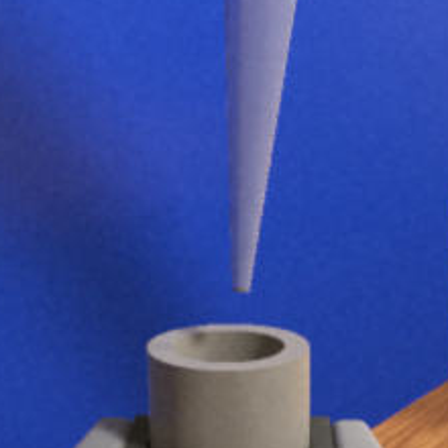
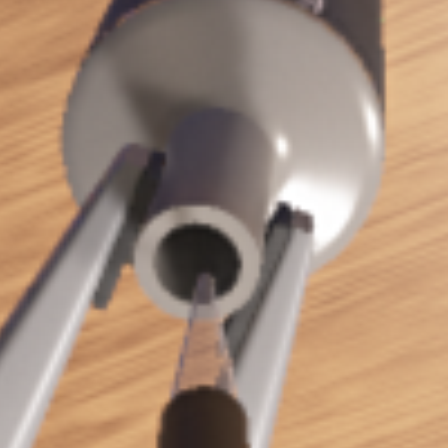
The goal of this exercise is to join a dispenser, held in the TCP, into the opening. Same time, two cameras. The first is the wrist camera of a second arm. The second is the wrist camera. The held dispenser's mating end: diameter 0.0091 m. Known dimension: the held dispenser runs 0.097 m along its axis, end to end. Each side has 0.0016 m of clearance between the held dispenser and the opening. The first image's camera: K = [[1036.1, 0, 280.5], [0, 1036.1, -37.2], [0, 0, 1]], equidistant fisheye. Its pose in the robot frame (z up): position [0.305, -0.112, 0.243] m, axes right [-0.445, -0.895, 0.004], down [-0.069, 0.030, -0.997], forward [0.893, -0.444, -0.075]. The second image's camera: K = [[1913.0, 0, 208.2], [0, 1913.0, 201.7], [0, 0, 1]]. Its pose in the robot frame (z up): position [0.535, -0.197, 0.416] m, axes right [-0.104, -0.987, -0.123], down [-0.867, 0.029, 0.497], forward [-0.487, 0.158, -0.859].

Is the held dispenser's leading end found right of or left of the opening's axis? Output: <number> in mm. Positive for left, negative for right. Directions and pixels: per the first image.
-1
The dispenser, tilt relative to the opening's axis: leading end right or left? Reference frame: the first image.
left
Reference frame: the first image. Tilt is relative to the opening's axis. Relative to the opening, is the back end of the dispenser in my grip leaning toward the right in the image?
Yes
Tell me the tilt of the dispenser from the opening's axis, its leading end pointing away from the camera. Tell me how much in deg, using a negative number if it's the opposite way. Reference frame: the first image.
-1
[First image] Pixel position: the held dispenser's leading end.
(240, 290)
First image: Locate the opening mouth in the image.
(228, 345)
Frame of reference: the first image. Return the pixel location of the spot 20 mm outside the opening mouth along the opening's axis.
(225, 164)
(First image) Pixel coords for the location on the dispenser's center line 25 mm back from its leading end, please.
(256, 59)
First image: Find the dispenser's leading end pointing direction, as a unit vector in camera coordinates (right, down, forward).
[-0.07, 0.99, -0.10]
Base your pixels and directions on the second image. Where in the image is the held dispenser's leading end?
(205, 280)
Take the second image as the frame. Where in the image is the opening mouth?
(197, 263)
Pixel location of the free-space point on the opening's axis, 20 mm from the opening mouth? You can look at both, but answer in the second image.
(183, 326)
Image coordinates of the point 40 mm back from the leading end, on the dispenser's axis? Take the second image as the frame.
(203, 423)
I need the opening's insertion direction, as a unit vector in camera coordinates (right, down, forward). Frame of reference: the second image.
[0.08, -0.37, 0.93]
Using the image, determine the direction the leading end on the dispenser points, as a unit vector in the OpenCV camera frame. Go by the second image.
[0.00, -0.38, 0.93]
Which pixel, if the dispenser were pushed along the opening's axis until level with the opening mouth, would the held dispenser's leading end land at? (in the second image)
(208, 262)
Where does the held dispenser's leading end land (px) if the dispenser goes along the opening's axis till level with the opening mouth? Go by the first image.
(241, 343)
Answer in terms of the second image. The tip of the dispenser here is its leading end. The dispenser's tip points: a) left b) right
a
